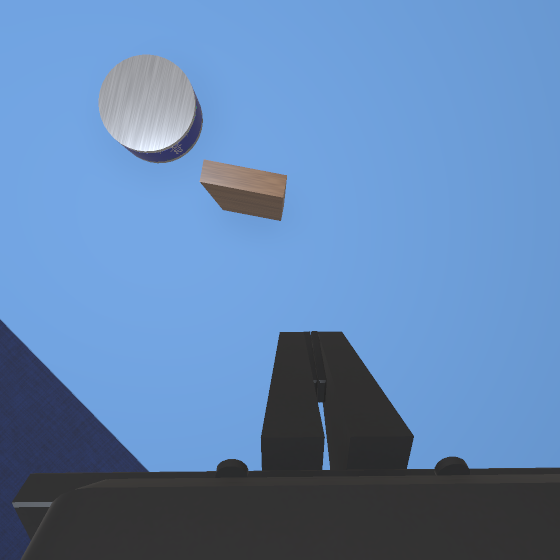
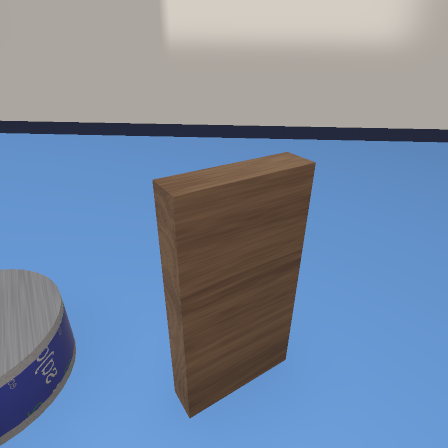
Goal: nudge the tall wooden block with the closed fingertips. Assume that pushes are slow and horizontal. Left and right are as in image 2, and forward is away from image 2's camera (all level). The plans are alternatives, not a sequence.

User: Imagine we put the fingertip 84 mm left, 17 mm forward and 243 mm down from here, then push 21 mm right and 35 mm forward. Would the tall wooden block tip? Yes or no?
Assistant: No

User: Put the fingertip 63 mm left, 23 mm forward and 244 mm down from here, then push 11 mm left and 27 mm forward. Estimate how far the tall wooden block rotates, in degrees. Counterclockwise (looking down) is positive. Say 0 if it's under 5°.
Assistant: 27
